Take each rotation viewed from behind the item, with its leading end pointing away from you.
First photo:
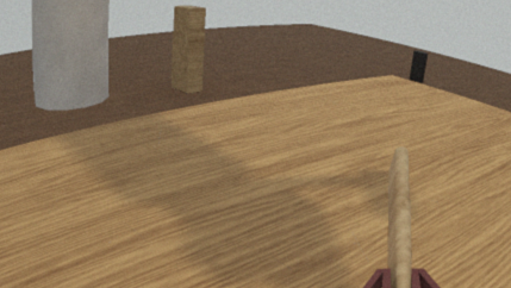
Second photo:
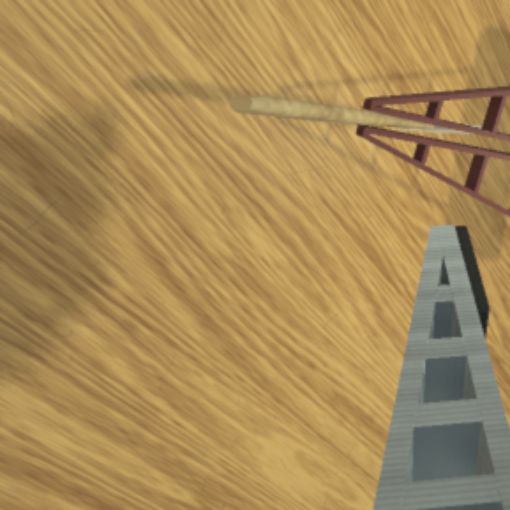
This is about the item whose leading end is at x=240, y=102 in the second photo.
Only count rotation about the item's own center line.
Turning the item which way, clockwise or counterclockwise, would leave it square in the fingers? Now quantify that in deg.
Counterclockwise, 15.4°
